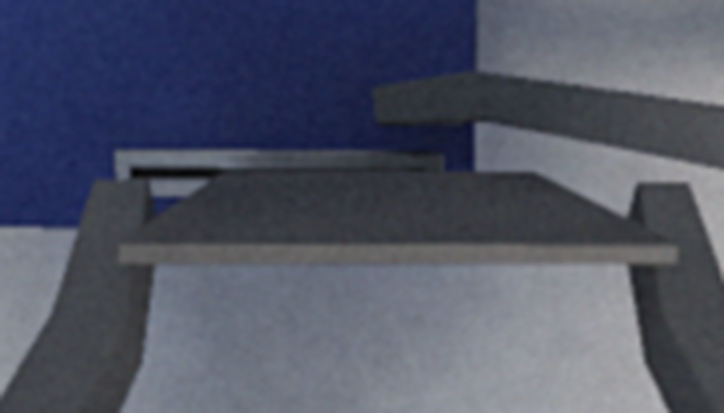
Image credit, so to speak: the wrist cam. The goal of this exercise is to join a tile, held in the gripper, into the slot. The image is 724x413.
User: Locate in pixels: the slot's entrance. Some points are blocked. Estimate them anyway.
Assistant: (274, 174)

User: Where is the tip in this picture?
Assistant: (380, 176)

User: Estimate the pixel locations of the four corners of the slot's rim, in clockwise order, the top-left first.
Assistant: (128, 166), (427, 168), (427, 182), (129, 180)

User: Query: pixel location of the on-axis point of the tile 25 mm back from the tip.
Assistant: (383, 189)

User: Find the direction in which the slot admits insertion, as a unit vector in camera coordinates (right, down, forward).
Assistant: [0.08, -0.14, 0.99]

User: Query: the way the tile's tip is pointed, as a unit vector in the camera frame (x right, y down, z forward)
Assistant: [-0.02, -0.14, 0.99]

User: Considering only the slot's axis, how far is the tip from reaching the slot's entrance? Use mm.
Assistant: Hard to tell when looking along the axis: roughly 0 to 12 mm. A side view would settle it.

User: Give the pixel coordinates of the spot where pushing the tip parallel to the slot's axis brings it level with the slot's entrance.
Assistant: (382, 174)

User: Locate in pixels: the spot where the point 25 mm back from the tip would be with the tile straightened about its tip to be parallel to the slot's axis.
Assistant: (368, 189)

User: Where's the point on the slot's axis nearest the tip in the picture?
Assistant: (271, 175)

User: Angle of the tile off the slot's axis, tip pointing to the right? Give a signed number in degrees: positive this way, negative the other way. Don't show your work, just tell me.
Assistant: -5.5

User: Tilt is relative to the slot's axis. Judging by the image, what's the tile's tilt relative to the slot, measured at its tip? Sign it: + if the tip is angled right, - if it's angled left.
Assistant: -5.5°

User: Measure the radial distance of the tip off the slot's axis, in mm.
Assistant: 19
